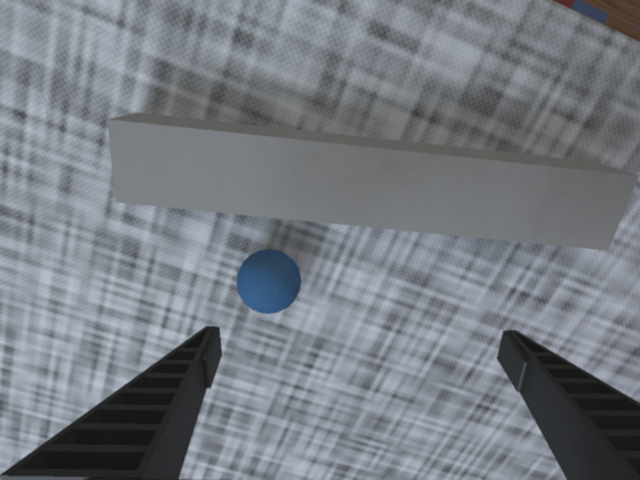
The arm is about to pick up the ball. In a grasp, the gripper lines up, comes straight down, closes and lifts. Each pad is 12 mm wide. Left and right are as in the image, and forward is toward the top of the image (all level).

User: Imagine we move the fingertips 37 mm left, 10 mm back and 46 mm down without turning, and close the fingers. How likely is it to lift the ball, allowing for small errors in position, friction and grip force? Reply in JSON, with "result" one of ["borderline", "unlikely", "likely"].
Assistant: {"result": "unlikely"}

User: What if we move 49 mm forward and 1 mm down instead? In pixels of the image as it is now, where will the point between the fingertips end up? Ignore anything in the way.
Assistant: (366, 200)

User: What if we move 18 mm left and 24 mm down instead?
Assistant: (307, 304)

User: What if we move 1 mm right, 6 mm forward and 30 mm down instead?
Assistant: (356, 283)

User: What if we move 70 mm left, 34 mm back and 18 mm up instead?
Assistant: (146, 462)

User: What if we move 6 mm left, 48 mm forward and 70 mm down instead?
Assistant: (336, 157)

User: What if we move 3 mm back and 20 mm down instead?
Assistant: (355, 317)

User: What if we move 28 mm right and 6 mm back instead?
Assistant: (442, 357)

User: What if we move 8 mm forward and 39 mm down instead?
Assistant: (352, 268)
